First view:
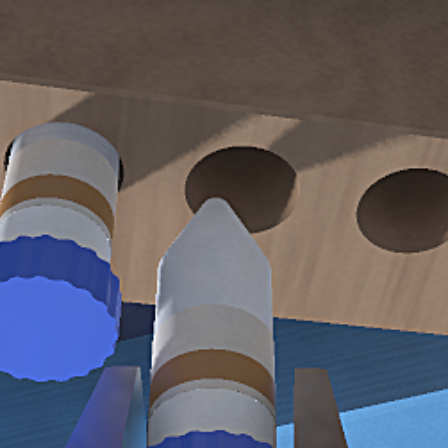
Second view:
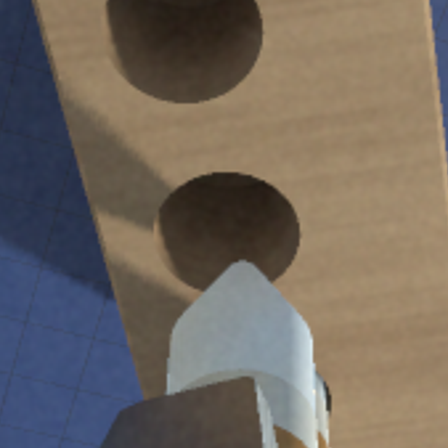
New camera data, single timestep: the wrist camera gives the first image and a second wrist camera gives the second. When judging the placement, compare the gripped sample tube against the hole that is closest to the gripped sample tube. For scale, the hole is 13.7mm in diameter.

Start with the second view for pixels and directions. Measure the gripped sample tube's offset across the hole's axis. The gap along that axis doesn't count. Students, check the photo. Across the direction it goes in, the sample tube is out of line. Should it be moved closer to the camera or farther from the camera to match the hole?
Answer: Closer
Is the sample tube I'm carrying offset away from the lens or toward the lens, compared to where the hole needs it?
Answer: It's offset away from the lens.
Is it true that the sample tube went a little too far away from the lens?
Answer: Yes
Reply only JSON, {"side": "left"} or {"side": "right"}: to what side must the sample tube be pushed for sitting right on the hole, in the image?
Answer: {"side": "left"}
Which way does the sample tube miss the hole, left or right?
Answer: right
